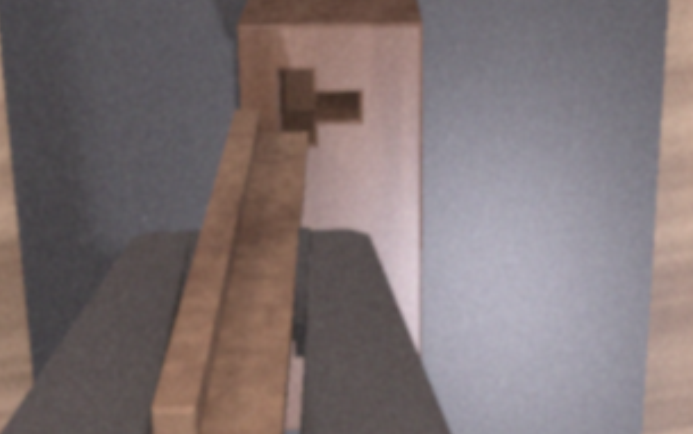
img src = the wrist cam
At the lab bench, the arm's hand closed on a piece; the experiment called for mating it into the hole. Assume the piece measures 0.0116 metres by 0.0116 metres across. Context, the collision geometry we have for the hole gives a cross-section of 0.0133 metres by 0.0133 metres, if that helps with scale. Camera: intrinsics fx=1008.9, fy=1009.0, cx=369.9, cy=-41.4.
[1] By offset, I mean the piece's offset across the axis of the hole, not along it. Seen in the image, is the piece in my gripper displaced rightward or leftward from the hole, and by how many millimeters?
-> Leftward, 6.9 mm
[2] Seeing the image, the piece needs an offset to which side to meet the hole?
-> The right
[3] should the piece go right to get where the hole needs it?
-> yes
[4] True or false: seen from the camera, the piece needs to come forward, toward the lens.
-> True
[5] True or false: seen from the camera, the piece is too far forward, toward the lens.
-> False
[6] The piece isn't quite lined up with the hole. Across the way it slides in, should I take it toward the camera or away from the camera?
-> toward
